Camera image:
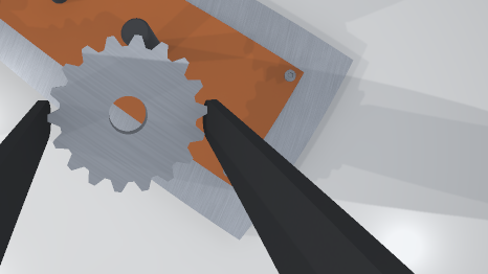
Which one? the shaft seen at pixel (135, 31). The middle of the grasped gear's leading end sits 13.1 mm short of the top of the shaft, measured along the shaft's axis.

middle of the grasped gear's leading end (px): [127, 113]
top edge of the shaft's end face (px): [134, 19]
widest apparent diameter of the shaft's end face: 26 px
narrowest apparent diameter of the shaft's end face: 24 px
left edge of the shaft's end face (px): [122, 32]
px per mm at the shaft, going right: 2.4
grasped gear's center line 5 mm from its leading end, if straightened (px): [123, 112]
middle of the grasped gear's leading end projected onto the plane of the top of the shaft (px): [135, 115]
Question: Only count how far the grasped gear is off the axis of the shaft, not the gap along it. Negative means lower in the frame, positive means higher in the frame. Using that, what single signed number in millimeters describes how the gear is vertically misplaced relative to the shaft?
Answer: -34.1 mm
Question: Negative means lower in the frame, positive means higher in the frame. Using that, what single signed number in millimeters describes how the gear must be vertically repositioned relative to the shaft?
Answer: +34.1 mm
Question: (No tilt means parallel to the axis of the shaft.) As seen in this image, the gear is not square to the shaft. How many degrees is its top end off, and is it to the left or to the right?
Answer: 16 degrees, to the right
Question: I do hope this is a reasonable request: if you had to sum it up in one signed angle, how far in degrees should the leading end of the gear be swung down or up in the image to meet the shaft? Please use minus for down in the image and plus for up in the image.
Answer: -9°
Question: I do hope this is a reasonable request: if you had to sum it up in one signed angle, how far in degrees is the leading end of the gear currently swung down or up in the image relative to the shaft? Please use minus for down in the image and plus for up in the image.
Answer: +9°
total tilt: 18°
